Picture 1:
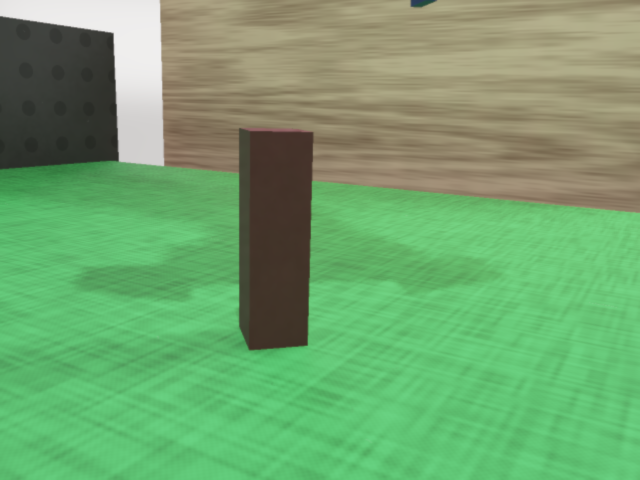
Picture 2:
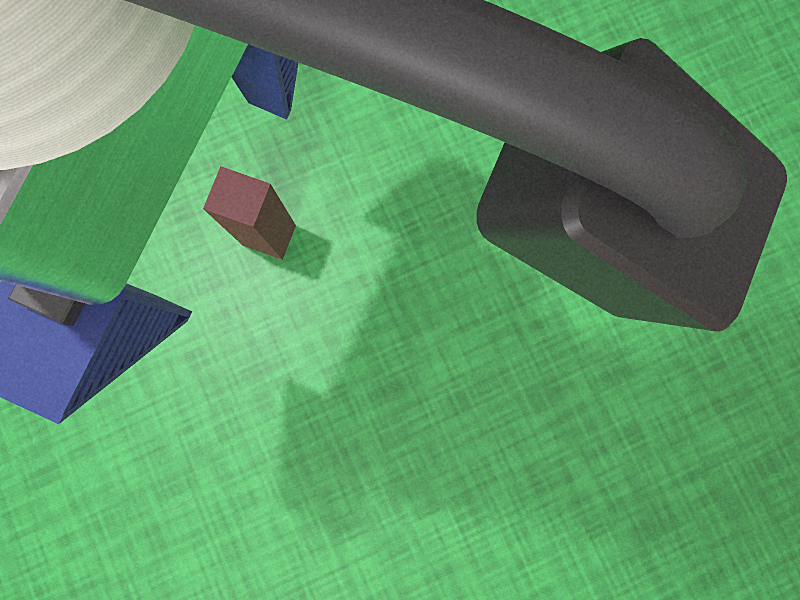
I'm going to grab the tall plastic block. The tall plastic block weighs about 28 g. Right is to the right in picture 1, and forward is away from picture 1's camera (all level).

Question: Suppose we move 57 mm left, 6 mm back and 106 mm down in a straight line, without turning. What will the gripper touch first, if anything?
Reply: The tall plastic block
